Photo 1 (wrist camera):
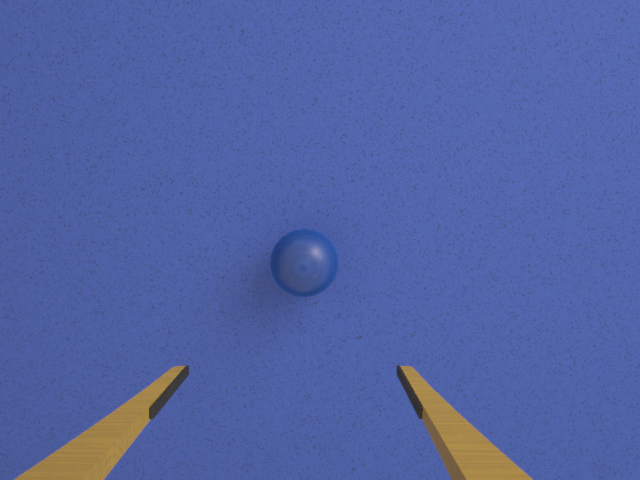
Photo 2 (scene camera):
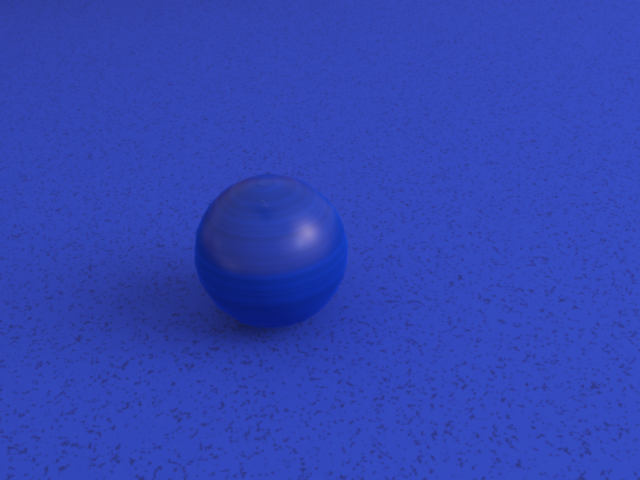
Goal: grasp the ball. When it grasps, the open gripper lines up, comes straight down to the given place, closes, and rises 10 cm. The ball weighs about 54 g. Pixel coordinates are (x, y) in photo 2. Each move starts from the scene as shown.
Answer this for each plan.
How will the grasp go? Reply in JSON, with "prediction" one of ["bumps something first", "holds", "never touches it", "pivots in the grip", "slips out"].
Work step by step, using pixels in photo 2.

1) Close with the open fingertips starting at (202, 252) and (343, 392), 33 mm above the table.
Way in: a finger hits the ball at (203, 224).
Answer: {"prediction": "bumps something first"}

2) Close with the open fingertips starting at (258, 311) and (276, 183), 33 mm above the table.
Way in: clear.
The fingers overlap it by 22 mm from their tips.
Width at the pads: 53 mm
Once gripped, the pads press on it about 10° from head-on.
Weight: about 54 g
Center of mass: (271, 251), 1 mm horizontally from the middle of where it's gripped
The pads can hold that.
Answer: {"prediction": "holds"}

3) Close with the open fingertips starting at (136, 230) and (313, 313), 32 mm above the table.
Way in: clear.
The fingers overlap it by 13 mm from their tips.
They meet a corner or a slope.
That's too steep for friction to hold.
Answer: {"prediction": "slips out"}

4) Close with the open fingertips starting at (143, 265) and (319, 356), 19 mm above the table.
Way in: clear.
The fingers overlap it by 22 mm from their tips.
They meet a corner or a slope.
That's too steep for friction to hold.
Answer: {"prediction": "slips out"}

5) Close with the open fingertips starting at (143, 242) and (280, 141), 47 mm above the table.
Way in: clear.
Between the pads: nothing. They close 2 mm to the side of it.
Answer: {"prediction": "never touches it"}

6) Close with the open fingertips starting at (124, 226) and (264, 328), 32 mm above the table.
Way in: clear.
Between the pads: nothing. They close 3 mm to the side of it.
Answer: {"prediction": "never touches it"}
